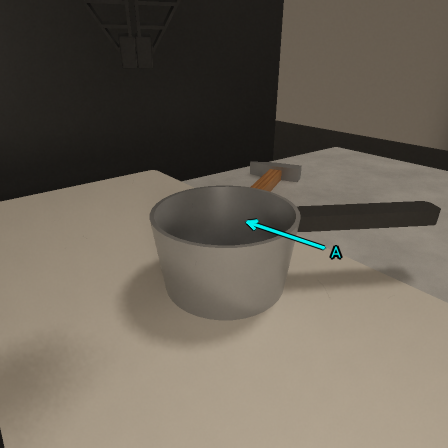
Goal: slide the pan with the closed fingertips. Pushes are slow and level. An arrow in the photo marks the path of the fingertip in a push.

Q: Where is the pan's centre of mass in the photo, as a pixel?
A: (234, 252)
